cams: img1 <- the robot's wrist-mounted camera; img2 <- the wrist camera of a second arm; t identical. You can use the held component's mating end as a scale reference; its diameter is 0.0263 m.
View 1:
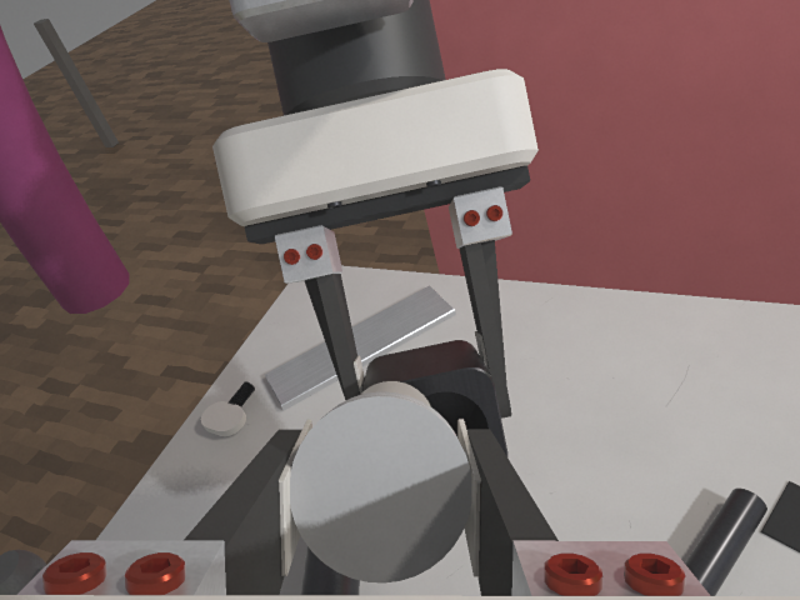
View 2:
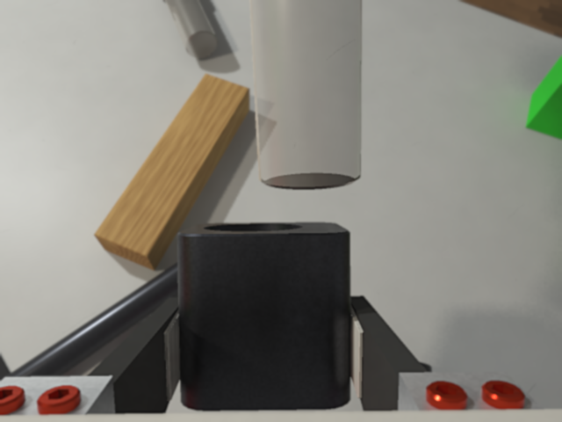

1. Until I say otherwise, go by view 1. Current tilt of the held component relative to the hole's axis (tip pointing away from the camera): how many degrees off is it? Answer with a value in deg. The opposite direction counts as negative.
12

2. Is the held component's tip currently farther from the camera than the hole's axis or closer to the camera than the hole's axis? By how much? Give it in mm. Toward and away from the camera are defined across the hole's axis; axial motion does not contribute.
closer, 9.3 mm

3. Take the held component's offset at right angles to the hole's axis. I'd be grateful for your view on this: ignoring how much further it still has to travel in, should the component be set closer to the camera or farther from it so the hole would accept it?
farther
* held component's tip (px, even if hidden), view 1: (391, 424)
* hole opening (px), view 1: (445, 433)
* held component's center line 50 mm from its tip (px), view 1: (386, 453)
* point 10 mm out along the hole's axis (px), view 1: (447, 445)
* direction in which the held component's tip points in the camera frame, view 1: [0.01, 0.06, 1.00]
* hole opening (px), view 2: (253, 227)
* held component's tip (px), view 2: (309, 180)
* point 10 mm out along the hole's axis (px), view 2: (252, 192)
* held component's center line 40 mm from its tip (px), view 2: (305, 14)
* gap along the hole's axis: 12.9 mm
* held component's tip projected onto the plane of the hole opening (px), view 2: (309, 229)
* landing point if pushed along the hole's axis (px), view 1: (392, 411)

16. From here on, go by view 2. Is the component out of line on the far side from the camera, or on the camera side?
On the camera side, 11.1 mm.
